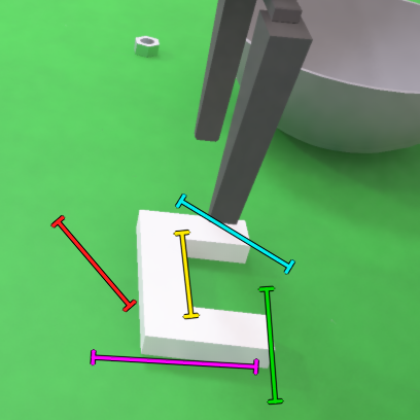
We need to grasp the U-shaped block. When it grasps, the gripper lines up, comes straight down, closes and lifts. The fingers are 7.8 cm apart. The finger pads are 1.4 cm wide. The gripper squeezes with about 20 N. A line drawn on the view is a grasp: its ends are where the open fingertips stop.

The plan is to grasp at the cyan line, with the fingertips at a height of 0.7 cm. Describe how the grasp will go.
It slips out as the fingers close.
